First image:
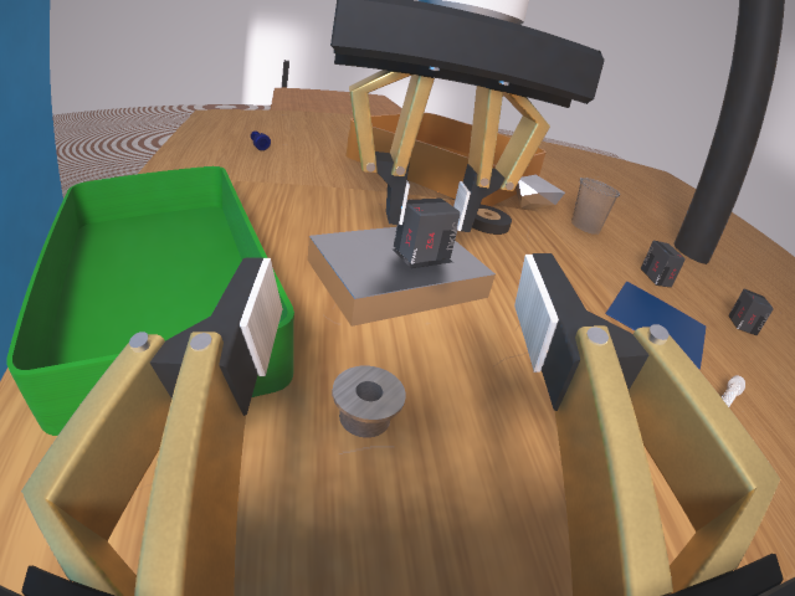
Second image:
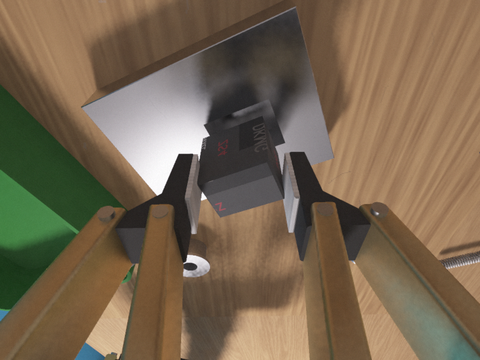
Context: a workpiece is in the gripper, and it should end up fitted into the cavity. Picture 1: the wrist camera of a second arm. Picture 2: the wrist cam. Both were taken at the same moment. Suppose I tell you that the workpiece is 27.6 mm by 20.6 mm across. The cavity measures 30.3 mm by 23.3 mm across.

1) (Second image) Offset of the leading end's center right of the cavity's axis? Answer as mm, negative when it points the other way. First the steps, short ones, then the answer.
Leading end at x=241, y=144, cavity at x=245, y=134
Gap along the axis ≈ 3.3 mm
Pushed straight in, it lands at x=241, y=140
Its miss has a component of 4.5 px left
Scale that way ≈ 2.21 px/mm
Offset = 4.5 / 2.21 = 2.0 mm
Answer: -2.0
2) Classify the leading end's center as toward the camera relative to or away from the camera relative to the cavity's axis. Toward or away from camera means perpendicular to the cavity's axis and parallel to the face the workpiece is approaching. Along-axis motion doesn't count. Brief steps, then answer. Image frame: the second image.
The second image: leading end at x=241, y=144, cavity at x=245, y=134
The first image: leading end at x=421, y=253, cavity at x=422, y=255
Let g be the gap along the axis, d the offset away from the second image's camera, and s the offset to the right in the second image
s ≈ -2.0 mm
In the second image it looks 4.7 mm out along the axis: 0.52 g + 0.85 d + 0.01 s = 4.7
In the first image it looks 1.1 mm out along the axis: 0.89 g - 0.44 d + 0.13 s = 1.1
Solving: g = 3.3 mm, d = 3.5 mm
Answer: away
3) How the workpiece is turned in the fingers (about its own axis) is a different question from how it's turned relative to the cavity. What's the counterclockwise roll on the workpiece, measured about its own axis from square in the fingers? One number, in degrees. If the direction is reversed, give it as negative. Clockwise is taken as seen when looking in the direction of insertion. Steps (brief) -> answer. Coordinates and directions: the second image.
Across its leading end, its midline runs from x=215, y=154 to x=268, y=135
Square in the fingers, that would run from x=212, y=145 to x=269, y=144
So it's rolled about 22° counterclockwise
Answer: 22
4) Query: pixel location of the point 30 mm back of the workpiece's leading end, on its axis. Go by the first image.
x=431, y=206
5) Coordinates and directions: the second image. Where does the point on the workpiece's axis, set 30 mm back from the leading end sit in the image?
x=242, y=190
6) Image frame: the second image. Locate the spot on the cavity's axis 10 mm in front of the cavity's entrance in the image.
x=245, y=146
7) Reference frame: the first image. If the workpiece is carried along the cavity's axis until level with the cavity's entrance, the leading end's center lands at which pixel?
x=420, y=258
